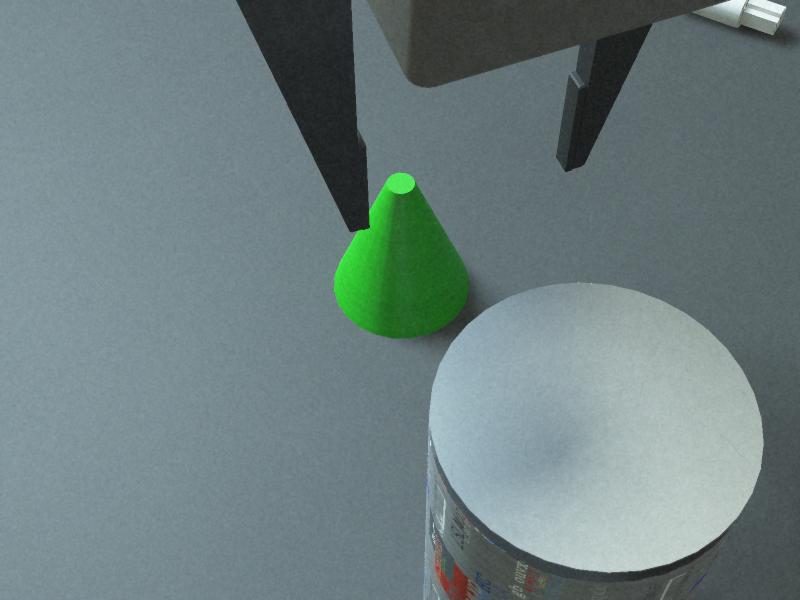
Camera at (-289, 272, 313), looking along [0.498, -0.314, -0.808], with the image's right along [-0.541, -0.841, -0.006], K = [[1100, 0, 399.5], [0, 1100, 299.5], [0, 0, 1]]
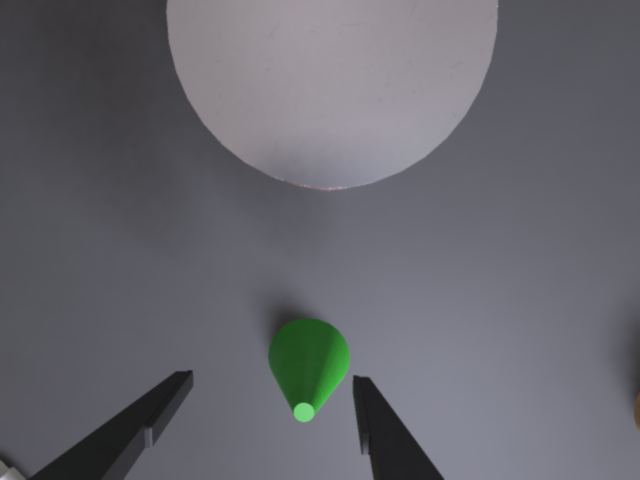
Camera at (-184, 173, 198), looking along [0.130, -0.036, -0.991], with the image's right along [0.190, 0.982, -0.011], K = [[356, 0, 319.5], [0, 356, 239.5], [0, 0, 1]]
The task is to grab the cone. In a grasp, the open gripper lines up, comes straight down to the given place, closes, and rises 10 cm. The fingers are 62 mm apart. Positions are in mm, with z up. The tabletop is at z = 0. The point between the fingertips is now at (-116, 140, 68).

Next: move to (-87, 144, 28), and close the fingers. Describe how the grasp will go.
It's held firmly, and lifts cleanly.

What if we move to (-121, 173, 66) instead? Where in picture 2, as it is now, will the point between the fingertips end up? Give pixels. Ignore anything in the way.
(354, 349)

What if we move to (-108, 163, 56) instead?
(335, 372)
